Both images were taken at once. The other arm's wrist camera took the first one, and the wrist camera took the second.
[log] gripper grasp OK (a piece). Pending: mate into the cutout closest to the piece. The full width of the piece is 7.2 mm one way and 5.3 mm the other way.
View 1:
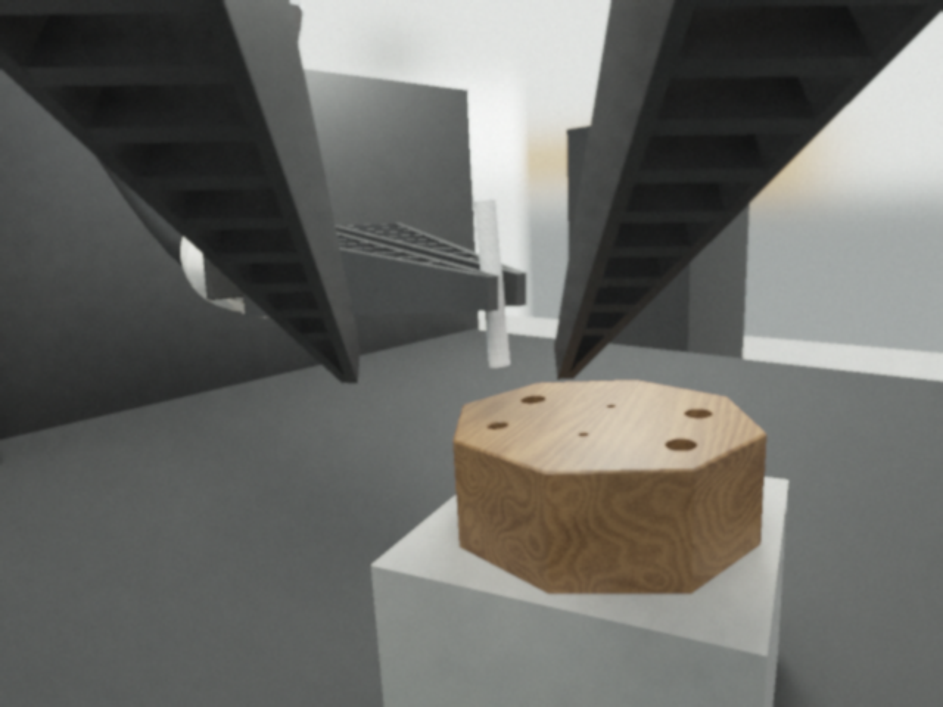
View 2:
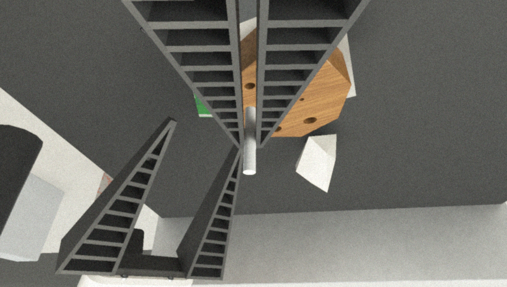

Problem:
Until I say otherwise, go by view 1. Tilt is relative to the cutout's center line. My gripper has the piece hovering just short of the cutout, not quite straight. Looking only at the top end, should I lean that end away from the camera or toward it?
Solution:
Toward the camera.
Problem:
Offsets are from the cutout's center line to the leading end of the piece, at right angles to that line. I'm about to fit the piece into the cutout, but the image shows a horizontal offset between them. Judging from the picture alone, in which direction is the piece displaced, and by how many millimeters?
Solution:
Right, 1 mm.
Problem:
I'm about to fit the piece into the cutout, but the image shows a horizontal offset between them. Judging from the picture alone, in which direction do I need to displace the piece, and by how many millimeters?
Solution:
Left, 1 mm.
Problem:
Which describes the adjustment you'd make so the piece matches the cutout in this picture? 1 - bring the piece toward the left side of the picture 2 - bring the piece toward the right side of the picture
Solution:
1
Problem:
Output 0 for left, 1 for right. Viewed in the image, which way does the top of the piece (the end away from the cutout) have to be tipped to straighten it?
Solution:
1
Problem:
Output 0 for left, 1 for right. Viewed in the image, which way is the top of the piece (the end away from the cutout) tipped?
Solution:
0
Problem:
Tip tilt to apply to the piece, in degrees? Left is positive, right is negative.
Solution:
+3°
